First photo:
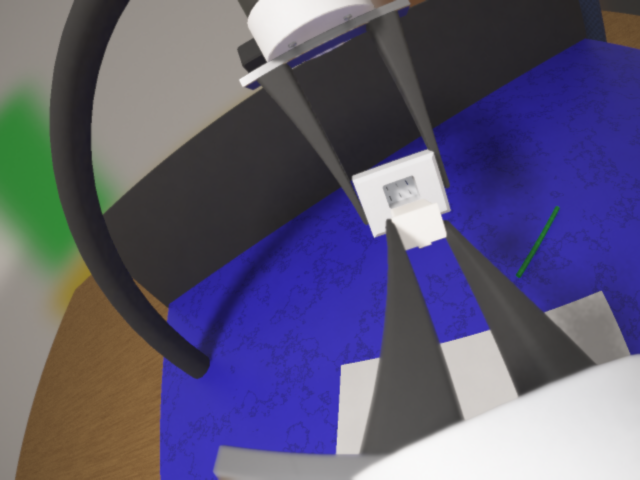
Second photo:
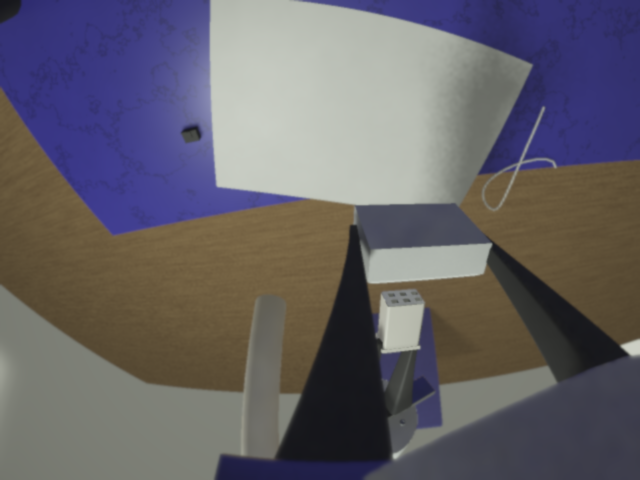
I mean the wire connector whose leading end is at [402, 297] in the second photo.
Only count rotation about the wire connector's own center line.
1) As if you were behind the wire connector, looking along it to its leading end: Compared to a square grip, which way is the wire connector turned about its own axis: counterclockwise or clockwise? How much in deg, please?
counterclockwise, 21°
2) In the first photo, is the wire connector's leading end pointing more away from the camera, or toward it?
away
